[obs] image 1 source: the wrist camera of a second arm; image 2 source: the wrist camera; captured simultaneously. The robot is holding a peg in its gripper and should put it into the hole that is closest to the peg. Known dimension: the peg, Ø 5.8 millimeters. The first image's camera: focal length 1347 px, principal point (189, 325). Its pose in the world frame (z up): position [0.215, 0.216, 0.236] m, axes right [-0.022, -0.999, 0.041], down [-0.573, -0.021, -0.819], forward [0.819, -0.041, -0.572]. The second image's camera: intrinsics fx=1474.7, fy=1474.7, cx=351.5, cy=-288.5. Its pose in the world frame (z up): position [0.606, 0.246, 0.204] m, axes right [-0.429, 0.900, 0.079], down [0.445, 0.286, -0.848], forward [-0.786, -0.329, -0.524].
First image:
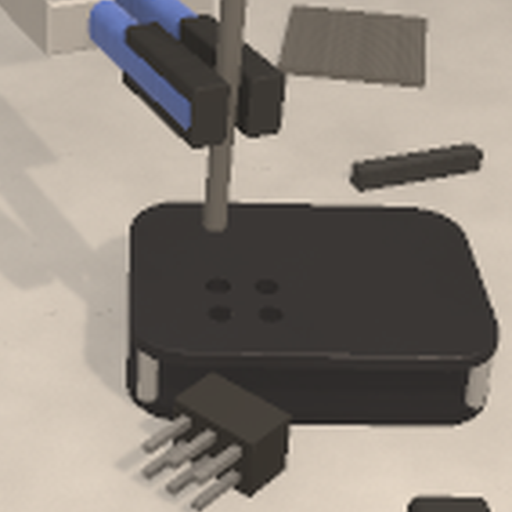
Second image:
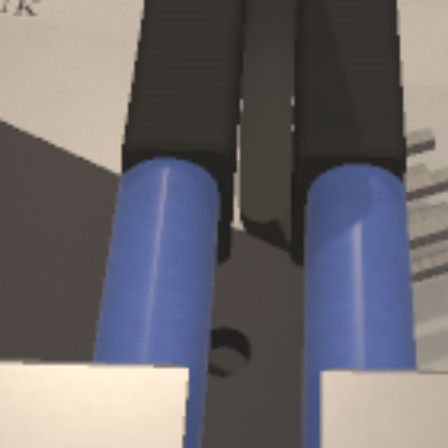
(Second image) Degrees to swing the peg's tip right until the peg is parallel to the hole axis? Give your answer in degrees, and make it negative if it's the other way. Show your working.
Tip at (262, 202)
30 mm back along its center line: (271, 6)
If it were straight, that would be at (276, 10)
The difference has a component of 4.8 px left
At about 9.49 px/mm, that's 4.8 / 9.49 = 0.5 mm
Its top leans asin(0.5 / 30) = 1° that way, so its tip points right
Answer: -1

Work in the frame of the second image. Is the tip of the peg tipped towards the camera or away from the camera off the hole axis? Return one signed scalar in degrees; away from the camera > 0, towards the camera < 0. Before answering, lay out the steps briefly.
If it were straight, the peg would be seen about 40° from end-on
It's seen about 41° from end-on
Its top leans 41 - 40 = 1° away from the camera, so its tip points towards the camera
Answer: -1
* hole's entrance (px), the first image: (220, 313)
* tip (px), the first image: (214, 225)
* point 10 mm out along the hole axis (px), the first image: (222, 280)
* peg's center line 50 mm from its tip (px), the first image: (230, 33)
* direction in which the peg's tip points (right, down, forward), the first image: [-0.06, 0.81, 0.58]
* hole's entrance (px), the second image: (223, 351)
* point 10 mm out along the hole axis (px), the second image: (226, 300)
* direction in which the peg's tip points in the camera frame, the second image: [-0.06, 0.86, 0.51]
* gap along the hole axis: 27.5 mm
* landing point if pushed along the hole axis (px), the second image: (252, 349)
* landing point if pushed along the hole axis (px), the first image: (208, 317)
